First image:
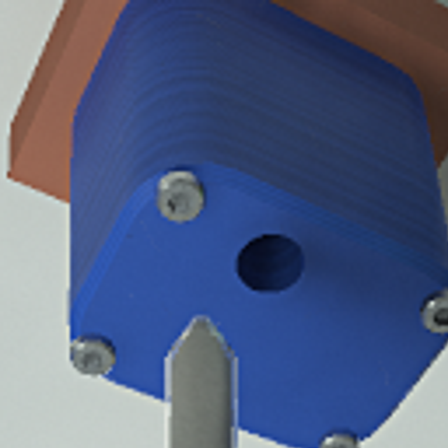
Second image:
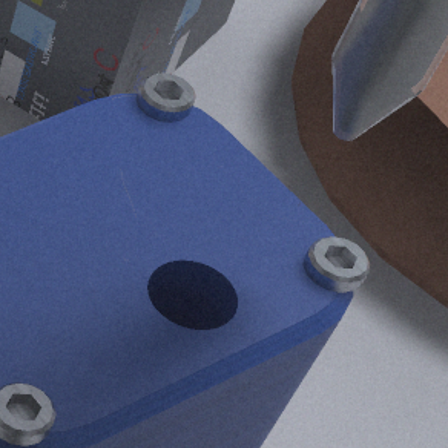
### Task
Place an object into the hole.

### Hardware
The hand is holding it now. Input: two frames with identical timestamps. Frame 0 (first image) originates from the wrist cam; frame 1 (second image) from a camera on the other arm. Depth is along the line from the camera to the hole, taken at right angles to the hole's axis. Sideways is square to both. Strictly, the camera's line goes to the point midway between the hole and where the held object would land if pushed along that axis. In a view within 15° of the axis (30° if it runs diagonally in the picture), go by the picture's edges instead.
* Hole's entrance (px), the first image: (270, 264)
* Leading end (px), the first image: (201, 321)
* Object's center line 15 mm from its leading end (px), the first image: (201, 400)
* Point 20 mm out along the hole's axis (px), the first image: (279, 360)
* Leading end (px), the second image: (344, 133)
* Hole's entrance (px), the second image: (192, 294)
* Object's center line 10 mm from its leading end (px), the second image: (388, 52)
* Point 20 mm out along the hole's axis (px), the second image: (257, 160)
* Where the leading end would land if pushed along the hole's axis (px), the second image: (276, 258)
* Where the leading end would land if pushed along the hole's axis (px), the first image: (196, 230)
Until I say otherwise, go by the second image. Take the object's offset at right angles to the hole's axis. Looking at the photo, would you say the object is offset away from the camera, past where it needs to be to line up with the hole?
Yes
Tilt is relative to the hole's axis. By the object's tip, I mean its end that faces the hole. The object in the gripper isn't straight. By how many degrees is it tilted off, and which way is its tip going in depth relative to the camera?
2°, tip toward the camera
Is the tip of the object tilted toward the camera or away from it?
toward
